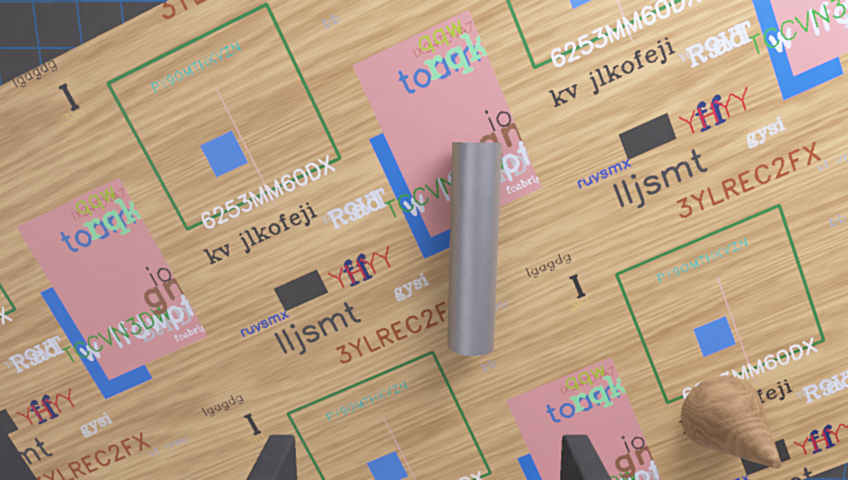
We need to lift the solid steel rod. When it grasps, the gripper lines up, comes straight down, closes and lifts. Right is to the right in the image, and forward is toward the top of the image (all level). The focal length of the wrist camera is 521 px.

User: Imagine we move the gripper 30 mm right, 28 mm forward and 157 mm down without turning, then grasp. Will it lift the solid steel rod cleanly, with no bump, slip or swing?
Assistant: No

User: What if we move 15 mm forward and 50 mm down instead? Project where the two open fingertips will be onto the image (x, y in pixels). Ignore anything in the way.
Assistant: (328, 350) and (528, 349)

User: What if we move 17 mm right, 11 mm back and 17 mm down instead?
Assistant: (365, 466) and (597, 466)
